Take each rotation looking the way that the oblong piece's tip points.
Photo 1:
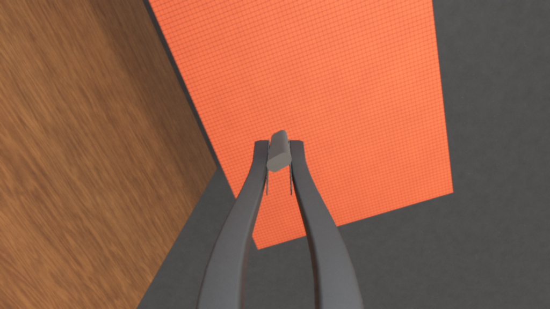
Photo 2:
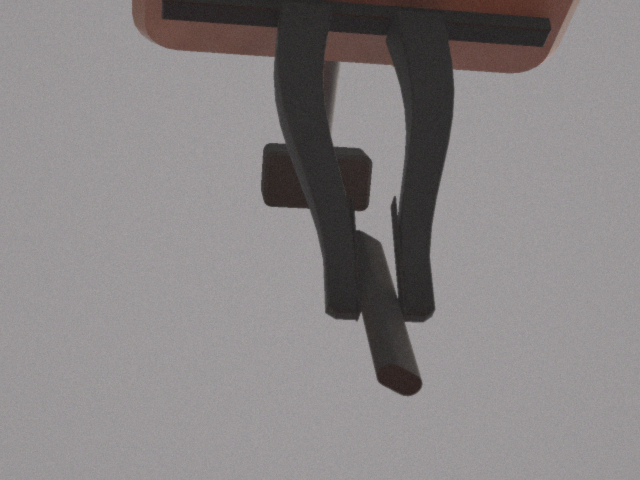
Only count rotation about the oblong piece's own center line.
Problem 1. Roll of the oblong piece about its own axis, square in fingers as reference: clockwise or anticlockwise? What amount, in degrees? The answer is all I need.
anticlockwise, 29°
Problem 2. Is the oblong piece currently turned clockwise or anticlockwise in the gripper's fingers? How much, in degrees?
anticlockwise, 29°
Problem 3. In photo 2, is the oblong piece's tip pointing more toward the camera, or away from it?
toward
